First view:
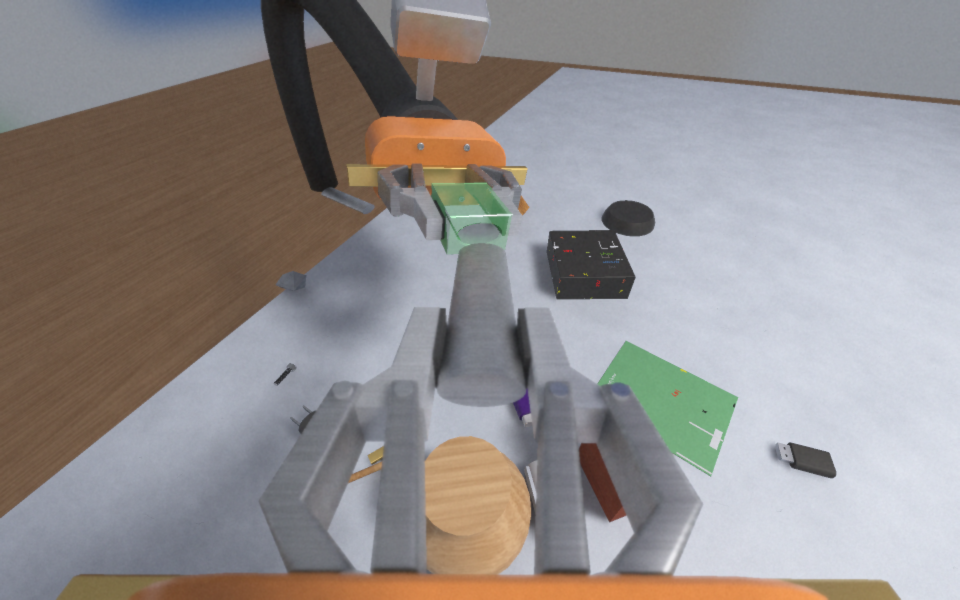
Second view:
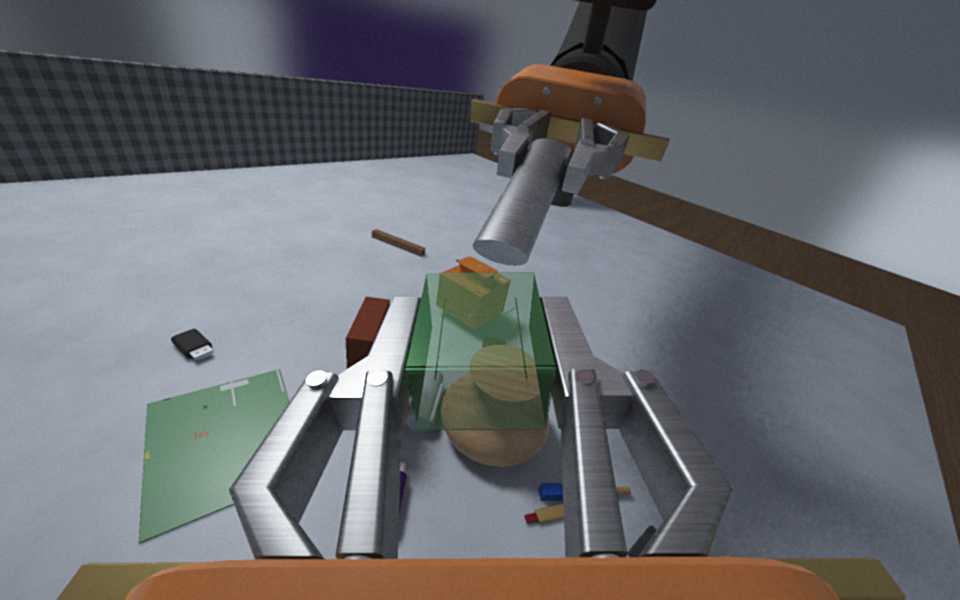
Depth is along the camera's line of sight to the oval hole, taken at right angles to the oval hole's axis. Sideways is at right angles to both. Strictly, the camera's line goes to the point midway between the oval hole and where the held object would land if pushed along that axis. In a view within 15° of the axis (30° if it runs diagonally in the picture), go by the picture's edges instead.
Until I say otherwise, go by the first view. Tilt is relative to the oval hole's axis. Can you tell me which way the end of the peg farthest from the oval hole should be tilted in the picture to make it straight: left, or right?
Right
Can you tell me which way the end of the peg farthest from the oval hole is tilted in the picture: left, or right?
Left
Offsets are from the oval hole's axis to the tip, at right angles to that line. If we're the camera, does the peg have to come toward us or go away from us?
away from us
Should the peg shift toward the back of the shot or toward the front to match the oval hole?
Toward the back
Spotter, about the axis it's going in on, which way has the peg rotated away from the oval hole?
Counterclockwise
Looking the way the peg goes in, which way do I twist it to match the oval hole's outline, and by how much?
Clockwise, 5°
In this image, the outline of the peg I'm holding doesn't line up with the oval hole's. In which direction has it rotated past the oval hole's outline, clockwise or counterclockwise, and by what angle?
Counterclockwise, 5°.
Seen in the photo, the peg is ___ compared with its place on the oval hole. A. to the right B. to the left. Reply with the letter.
B
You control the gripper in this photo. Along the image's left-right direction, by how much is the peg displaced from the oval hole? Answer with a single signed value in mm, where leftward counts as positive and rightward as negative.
+4.1 mm
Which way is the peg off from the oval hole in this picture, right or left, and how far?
Left, 4.1 mm
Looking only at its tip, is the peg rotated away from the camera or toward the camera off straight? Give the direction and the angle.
Away from the camera, 20°
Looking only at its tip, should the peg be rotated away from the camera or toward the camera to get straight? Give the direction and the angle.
Toward the camera, 20°
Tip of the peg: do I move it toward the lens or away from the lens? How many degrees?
Toward the lens, 20°
